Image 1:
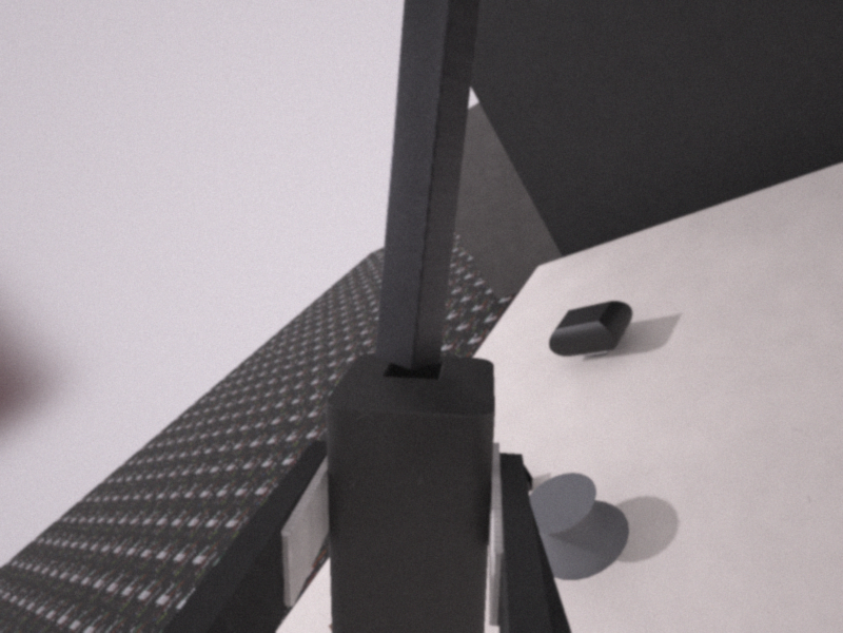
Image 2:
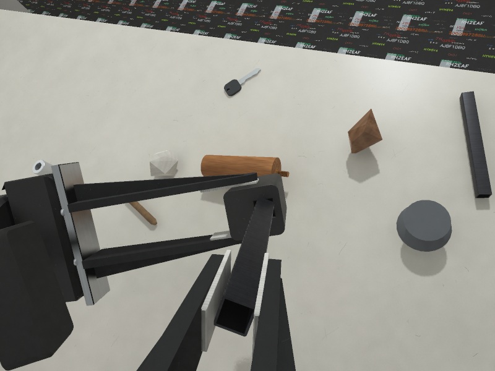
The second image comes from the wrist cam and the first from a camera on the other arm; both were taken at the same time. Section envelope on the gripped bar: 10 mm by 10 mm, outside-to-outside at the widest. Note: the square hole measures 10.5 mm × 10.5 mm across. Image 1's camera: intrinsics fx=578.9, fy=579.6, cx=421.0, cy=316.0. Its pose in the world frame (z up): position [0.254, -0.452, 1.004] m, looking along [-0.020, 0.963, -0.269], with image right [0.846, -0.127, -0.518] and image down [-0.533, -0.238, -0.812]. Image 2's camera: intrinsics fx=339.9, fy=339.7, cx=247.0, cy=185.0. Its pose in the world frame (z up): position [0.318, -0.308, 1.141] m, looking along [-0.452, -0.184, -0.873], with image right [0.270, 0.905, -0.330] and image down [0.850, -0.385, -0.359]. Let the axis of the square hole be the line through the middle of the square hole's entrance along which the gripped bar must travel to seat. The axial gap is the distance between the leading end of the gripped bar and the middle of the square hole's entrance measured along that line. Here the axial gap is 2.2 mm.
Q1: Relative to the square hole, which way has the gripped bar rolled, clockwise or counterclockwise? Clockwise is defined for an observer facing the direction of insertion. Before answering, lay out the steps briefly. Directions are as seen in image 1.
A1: Across its leading end, its midline runs from (389, 351) to (427, 364)
Matched to the square hole, that would run from (383, 354) to (432, 361)
So it's rolled about 29° clockwise
=> Clockwise
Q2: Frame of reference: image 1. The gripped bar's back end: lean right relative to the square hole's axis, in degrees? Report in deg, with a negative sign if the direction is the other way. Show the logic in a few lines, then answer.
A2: Leading end at (407, 357)
50 mm back along its center line: (433, 98)
If it were straight, that would be at (410, 98)
The difference has a component of 22.4 px right
At about 5.46 px/mm, that's 22.4 / 5.46 = 4.1 mm
Its back end leans asin(4.1 / 50) = 5° that way, so its leading end points left
=> +5
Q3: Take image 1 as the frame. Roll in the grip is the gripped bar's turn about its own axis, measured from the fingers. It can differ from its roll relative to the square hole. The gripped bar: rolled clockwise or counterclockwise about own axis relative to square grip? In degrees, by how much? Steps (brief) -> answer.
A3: Across its leading end, its midline runs from (389, 351) to (427, 364)
Square in the fingers, that would run from (385, 353) to (431, 362)
So it's rolled about 17° clockwise
=> 17° clockwise
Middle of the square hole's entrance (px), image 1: (414, 368)
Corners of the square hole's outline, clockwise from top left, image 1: (393, 359), (442, 362), (438, 378), (384, 375)
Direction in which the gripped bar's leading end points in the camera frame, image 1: [-0.10, 0.96, 0.25]
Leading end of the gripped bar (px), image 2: (263, 207)
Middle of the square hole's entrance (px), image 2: (264, 209)
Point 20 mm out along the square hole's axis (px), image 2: (261, 217)
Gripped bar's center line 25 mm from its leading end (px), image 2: (259, 222)
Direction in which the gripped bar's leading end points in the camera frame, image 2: [0.13, -0.23, 0.96]
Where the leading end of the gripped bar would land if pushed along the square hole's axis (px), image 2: (264, 206)
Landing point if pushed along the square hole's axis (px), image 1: (407, 368)
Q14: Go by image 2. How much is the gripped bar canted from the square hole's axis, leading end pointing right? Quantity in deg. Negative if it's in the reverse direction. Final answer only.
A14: 0
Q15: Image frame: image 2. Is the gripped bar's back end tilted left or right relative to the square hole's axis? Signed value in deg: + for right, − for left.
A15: 0
